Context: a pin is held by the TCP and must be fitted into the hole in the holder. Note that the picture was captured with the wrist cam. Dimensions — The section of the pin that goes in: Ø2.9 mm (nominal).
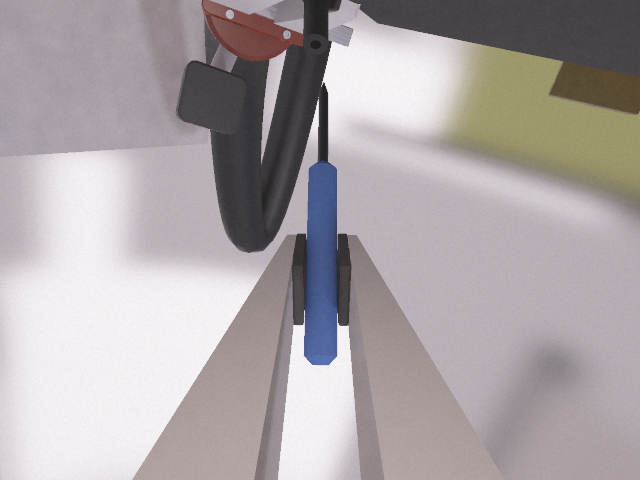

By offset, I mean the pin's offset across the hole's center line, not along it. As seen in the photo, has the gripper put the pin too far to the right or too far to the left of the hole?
It has put it too far to the right.
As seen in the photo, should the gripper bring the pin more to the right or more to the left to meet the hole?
It should bring it more to the left.
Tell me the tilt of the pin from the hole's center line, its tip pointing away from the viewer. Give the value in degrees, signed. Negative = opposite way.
0
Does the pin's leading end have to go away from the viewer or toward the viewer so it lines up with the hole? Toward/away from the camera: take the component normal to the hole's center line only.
toward
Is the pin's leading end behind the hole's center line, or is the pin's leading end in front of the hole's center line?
behind
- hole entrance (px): [315, 44]
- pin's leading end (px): [323, 82]
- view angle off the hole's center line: 44°
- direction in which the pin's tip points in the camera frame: [0.01, -0.94, 0.34]
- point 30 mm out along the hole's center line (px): [313, 128]
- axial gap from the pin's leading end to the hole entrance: 12 mm
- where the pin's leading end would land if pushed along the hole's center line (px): [324, 52]
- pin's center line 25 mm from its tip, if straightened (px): [323, 154]
